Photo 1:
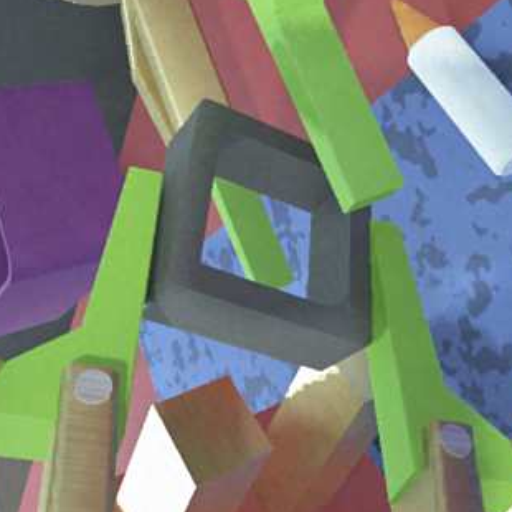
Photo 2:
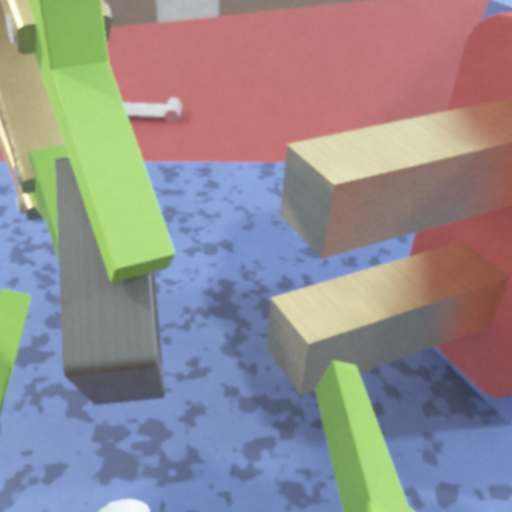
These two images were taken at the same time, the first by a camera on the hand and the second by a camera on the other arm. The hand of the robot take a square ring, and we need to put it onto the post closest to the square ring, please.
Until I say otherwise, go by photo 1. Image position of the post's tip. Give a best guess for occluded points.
[213, 426]
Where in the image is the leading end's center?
[244, 251]
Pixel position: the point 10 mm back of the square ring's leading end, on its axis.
[271, 227]
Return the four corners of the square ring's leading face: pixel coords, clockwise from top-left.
[169, 136], [331, 201], [325, 374], [130, 316]
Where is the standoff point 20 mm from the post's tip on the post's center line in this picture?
[240, 369]
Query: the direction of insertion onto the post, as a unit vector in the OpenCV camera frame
[-0.32, 0.76, 0.56]
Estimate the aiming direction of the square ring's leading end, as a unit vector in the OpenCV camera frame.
[-0.52, 0.52, 0.68]
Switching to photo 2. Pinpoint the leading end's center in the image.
[154, 285]
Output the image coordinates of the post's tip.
[304, 201]
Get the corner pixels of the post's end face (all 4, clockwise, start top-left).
[287, 144], [334, 184], [322, 258], [279, 215]
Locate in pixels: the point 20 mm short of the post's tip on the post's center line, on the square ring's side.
[221, 221]
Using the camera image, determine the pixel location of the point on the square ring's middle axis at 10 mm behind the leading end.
[99, 290]
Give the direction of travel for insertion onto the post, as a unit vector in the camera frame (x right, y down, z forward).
[0.91, -0.25, 0.35]
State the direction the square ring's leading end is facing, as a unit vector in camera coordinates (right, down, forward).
[0.99, -0.09, 0.07]
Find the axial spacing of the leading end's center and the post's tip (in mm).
39.7
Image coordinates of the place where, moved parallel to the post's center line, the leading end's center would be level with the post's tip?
[333, 236]
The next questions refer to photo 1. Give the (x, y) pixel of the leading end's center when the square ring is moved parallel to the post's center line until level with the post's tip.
[192, 376]
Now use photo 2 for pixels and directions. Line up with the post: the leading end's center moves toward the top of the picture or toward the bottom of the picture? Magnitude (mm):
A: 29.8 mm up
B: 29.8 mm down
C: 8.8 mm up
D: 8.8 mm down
C
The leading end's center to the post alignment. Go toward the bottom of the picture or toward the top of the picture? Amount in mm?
8.8 mm up
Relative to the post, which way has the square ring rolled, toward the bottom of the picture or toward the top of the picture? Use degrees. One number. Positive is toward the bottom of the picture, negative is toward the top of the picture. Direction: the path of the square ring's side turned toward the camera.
32
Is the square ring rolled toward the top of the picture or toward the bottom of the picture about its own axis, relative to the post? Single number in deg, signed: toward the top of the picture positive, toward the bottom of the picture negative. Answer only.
-32
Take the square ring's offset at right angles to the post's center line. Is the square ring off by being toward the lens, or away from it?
Toward the lens, 8.2 mm.
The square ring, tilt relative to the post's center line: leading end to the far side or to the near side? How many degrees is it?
17° to the near side
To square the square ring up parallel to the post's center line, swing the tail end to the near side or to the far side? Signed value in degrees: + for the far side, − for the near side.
-17
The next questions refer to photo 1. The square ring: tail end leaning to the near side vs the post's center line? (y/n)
Yes
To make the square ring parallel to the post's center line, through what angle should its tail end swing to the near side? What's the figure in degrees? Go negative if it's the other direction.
-10
